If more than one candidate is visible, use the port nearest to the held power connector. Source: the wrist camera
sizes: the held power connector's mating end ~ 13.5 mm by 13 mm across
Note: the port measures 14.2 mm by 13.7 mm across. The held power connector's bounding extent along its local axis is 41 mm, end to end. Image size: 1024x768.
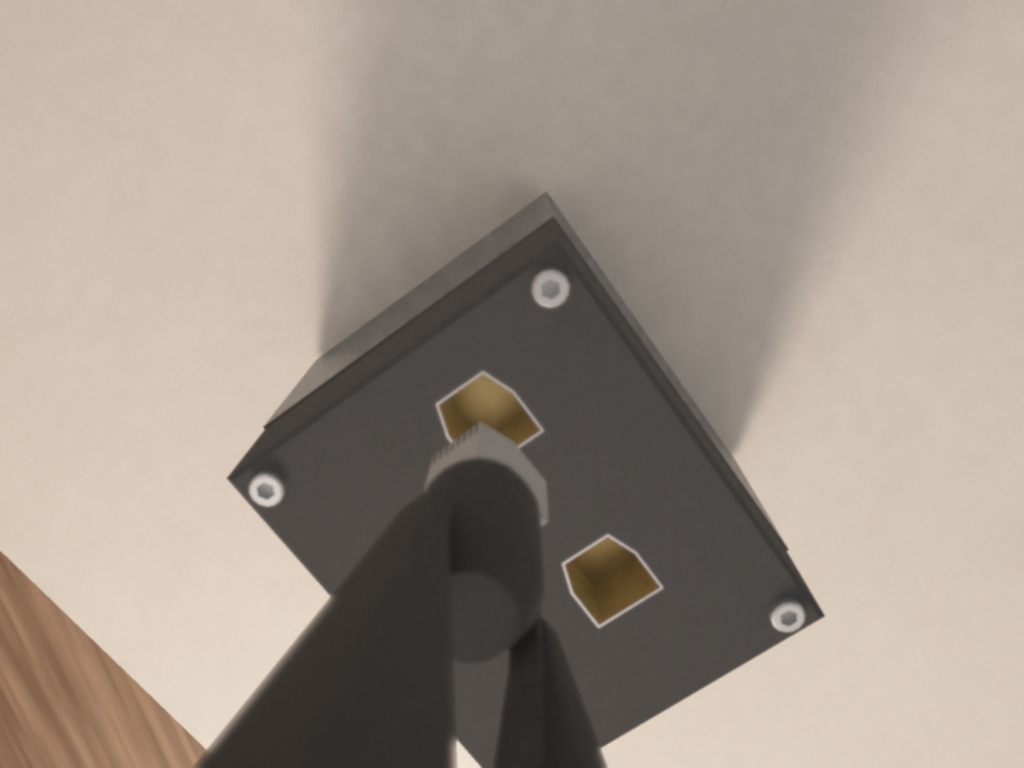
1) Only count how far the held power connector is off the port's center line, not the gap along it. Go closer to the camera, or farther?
Closer.
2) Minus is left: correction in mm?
-0.8 mm
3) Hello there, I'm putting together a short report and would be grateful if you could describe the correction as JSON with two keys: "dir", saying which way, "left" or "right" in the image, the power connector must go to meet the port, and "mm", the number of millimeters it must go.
{"dir": "left", "mm": 0.8}
